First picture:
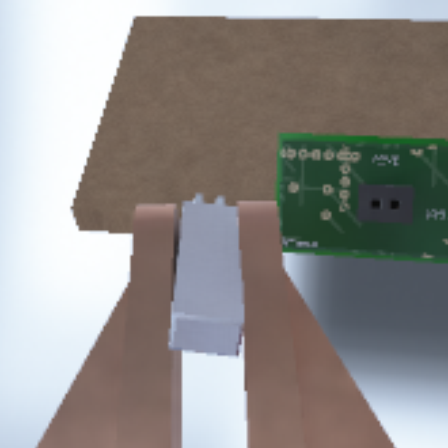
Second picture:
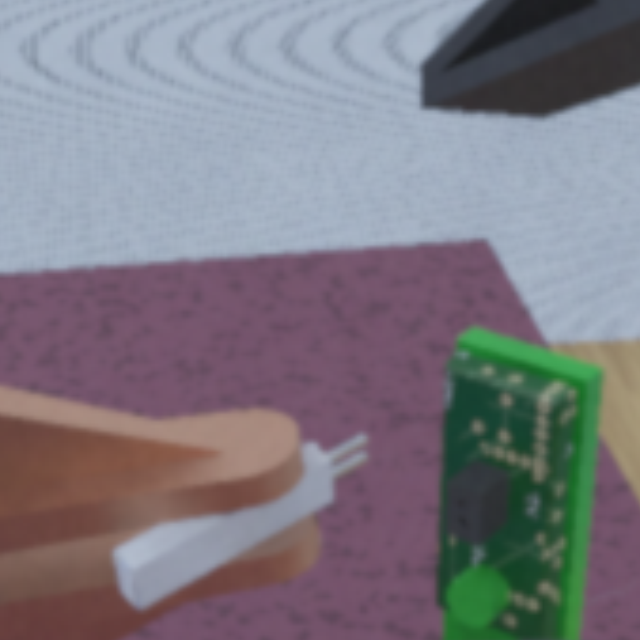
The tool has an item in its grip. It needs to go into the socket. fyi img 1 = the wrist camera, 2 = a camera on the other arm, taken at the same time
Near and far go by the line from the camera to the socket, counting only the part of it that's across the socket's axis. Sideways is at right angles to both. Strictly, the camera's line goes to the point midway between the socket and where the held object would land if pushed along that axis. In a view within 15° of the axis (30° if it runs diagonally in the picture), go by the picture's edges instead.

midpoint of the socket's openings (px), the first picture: (385, 204)
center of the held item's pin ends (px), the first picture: (209, 198)
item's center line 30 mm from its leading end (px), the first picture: (206, 330)
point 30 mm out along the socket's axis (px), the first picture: (388, 221)
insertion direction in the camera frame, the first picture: [0.20, 0.01, 0.98]
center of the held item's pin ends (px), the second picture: (365, 447)
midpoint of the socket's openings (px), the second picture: (462, 514)
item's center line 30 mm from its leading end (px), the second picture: (133, 576)
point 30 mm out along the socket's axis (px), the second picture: (319, 629)
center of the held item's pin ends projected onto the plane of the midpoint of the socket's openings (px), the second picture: (477, 366)
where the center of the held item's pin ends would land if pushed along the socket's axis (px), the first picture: (238, 189)
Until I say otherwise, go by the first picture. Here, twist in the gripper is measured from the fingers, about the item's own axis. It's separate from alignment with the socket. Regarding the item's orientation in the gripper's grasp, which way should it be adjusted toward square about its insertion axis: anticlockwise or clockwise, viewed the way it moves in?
Anticlockwise
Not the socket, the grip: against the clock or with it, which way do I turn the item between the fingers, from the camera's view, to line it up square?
against
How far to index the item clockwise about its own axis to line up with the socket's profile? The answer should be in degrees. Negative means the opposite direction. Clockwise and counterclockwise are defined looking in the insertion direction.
-7
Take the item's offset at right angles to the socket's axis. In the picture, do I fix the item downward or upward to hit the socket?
Fix it downward in the picture.
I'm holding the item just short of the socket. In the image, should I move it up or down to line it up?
down
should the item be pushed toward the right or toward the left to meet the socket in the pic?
toward the right
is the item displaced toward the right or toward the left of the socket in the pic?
toward the left
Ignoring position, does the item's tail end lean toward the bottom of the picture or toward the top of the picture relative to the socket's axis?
down
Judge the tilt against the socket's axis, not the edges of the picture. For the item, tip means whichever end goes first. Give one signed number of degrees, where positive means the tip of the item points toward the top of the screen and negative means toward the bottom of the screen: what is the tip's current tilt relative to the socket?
19
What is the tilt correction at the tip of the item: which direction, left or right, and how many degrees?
Right, 10°
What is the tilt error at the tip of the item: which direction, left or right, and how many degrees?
Left, 10°
